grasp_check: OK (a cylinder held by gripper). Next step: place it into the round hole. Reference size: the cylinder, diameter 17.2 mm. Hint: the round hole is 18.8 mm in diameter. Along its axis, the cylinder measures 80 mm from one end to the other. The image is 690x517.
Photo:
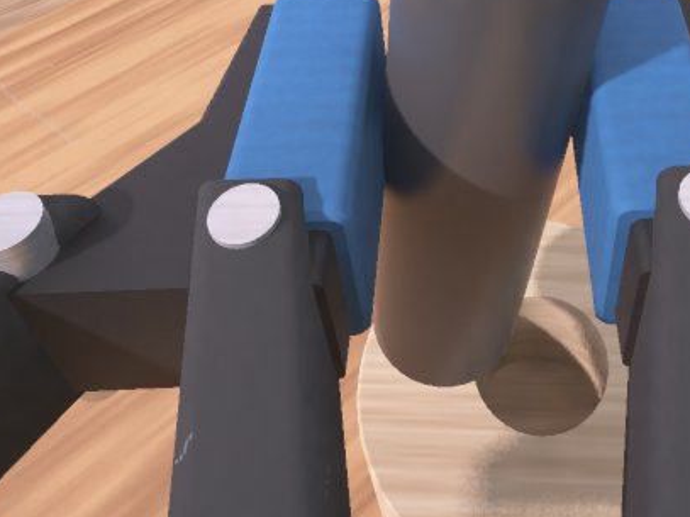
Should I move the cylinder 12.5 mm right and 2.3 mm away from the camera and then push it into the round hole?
No. Swing the cylinder's top 7.0 deg left, pivoting on its tip. Then make that move, and slide it straight in.
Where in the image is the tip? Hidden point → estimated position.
[444, 315]
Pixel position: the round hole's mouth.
[540, 361]
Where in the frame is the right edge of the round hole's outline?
[608, 360]
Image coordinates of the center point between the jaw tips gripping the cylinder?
[479, 52]
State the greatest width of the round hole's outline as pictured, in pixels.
141
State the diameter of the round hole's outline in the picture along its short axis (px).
134
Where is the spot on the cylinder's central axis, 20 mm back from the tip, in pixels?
[460, 224]
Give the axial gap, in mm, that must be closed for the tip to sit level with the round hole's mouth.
18.5 mm
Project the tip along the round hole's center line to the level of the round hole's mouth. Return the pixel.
[450, 379]
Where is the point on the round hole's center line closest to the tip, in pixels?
[546, 296]
